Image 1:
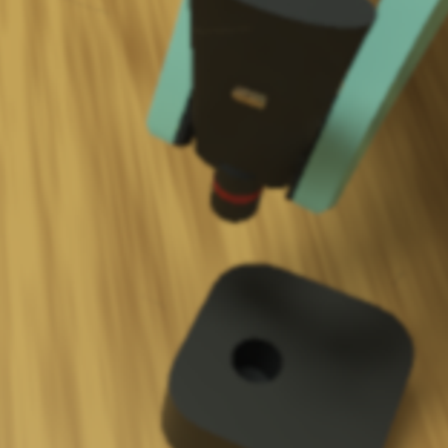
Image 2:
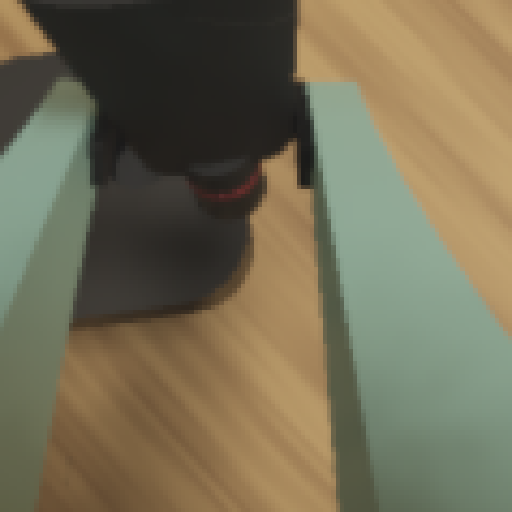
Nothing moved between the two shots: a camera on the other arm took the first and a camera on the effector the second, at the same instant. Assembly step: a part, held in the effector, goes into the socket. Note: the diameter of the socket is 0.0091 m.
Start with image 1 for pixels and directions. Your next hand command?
Tilt the part's upper end 10° away from the camera, pivoting on its lower end. Move the part 10.8 mm right and 12.7 mm towards the camera. Then guide it straight in.
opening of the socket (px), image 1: (256, 360)
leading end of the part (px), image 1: (234, 202)
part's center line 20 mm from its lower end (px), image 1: (249, 130)
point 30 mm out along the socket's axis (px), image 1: (292, 260)
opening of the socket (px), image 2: (136, 155)
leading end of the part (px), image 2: (230, 187)
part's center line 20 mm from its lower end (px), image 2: (204, 112)
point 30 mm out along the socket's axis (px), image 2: (95, 95)
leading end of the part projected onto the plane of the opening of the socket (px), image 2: (243, 221)
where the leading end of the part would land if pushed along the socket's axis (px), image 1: (214, 286)
